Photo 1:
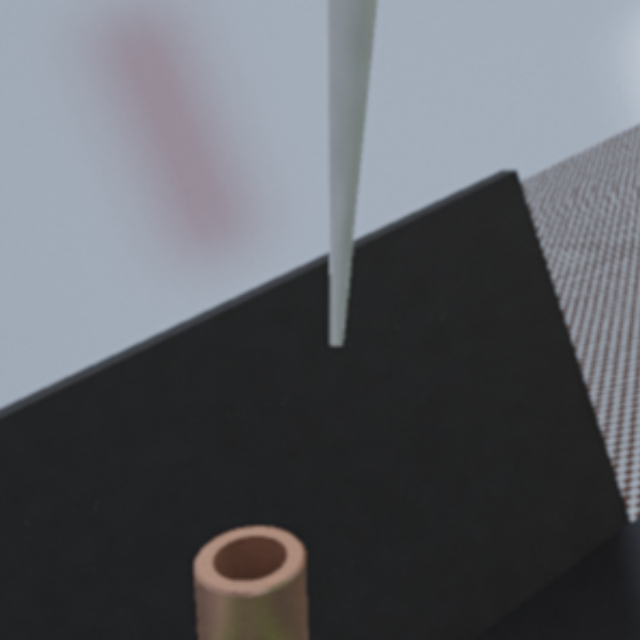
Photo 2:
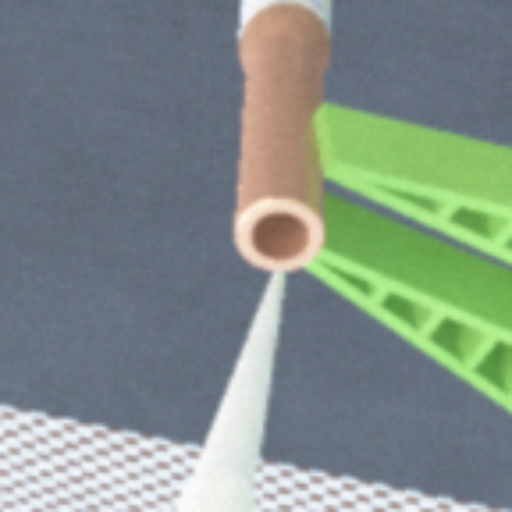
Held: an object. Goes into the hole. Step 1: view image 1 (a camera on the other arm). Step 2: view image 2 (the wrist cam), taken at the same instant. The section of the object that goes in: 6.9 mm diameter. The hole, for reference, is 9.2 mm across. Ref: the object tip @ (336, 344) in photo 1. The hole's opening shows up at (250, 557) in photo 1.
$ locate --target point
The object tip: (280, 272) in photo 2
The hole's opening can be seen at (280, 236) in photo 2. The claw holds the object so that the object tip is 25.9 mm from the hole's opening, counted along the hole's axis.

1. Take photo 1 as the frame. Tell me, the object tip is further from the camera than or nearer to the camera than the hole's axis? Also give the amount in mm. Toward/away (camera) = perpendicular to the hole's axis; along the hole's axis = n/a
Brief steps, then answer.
Photo 1: leading end at (336, 344), hole at (250, 557)
Photo 2: leading end at (280, 272), hole at (280, 236)
Let g be the gap along the axis, d the offset away from photo 1's camera, and s the offset to the right in photo 1
s ≈ 11.4 mm
In photo 1 it looks 23.6 mm out along the axis: 0.81 g + 0.58 d - 0.03 s = 23.6
In photo 2 it looks 0.2 mm across the axis (right is positive): -0.91 d + 0.41 s = 0.2
Solving: g = 26.0 mm, d = 4.9 mm
Answer: further, 4.9 mm
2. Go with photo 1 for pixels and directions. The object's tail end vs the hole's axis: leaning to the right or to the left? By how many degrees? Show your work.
Leading end at (336, 344)
30 mm back along its center line: (347, 101)
If it were straight, that would be at (332, 106)
The difference has a component of 17.9 px to the right
At about 8.56 px/mm, that's 17.9 / 8.56 = 2.1 mm
Its tail end leans asin(2.1 / 30) = 4° that way, so its leading end points to the left
Answer: right, 4°
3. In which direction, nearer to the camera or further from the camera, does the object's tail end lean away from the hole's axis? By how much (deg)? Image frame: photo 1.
further, 9°
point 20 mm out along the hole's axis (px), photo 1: (243, 413)
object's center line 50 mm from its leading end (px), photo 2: (219, 499)
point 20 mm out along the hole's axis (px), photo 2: (277, 318)
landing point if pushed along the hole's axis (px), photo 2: (283, 167)
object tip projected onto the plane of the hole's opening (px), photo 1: (340, 525)
